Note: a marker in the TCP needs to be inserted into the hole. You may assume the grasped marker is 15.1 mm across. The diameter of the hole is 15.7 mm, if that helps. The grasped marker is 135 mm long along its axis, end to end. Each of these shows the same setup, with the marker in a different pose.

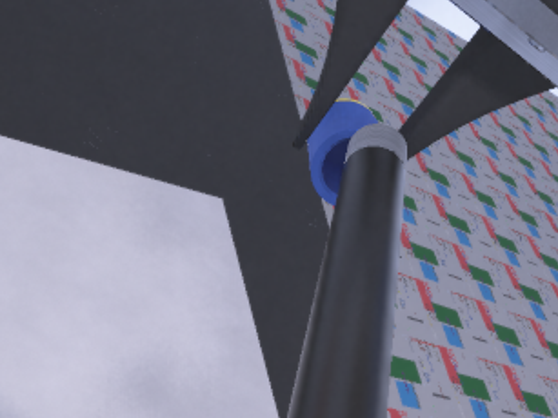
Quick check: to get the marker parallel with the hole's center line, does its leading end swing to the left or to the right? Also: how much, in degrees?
left, 12°
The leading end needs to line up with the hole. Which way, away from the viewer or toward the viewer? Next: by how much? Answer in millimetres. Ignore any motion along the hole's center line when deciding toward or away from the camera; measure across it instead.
away, 4 mm
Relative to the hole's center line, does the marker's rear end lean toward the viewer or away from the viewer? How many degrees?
away, 5°
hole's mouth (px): (352, 170)
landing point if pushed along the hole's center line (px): (376, 148)
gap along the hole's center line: 2 mm

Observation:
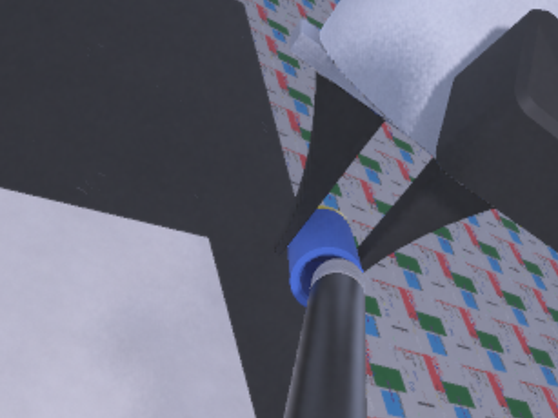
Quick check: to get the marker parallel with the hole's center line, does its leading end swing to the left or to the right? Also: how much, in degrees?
left, 5°
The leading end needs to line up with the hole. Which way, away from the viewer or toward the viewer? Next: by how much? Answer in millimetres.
away, 2 mm
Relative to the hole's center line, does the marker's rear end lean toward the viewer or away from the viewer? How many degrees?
toward, 10°
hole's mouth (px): (326, 280)
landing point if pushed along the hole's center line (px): (336, 273)
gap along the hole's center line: 6 mm
